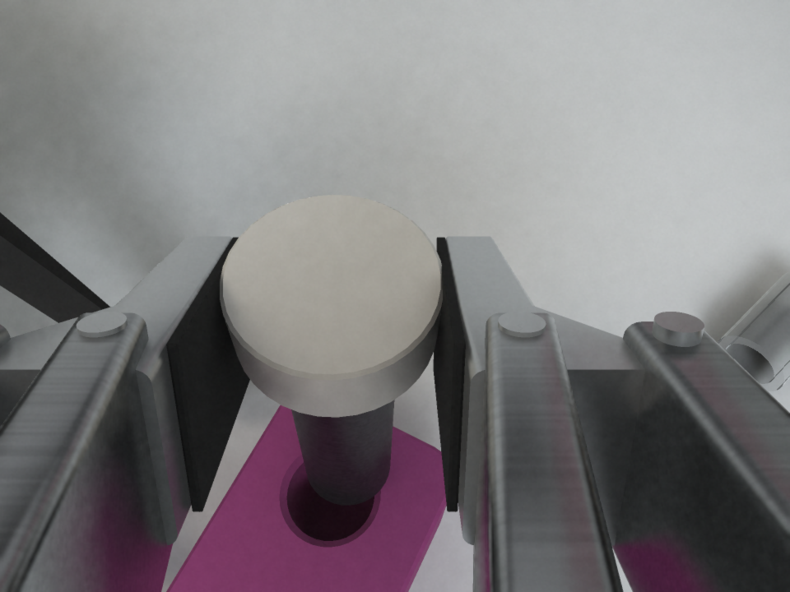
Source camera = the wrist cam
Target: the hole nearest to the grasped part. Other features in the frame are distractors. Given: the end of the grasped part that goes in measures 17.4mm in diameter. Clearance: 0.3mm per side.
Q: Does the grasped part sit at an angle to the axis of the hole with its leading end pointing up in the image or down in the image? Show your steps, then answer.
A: Leading end at (348, 463)
50 mm back along its center line: (338, 344)
If it were straight, that would be at (326, 377)
The difference has a component of 33.7 px up in the image
At about 6.5 px/mm, that's 33.7 / 6.5 = 5.2 mm
Its top leans asin(5.2 / 50) = 6° that way, so its leading end points down in the image
So: down

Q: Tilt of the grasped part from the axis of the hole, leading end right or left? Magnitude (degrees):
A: left, 2 degrees

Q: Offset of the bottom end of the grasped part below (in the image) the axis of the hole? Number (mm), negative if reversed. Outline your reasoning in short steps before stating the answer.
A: Leading end at (348, 463), hole at (330, 493)
Gap along the axis ≈ 1.1 mm
Pushed straight in, it lands at (348, 464)
Its miss has a component of 29.5 px up in the image
Scale that way ≈ 4.93 px/mm
Offset = 29.5 / 4.93 = 6.0 mm
So: -6.0

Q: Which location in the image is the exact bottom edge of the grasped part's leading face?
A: (346, 505)

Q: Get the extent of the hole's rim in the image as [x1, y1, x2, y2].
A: [286, 450, 374, 539]

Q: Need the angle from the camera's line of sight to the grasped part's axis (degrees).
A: 20 degrees

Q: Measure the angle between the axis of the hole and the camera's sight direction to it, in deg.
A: 12 degrees

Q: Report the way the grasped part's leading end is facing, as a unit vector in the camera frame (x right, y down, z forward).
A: [-0.03, 0.55, 0.84]

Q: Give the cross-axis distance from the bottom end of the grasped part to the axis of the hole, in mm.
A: 6.9 mm
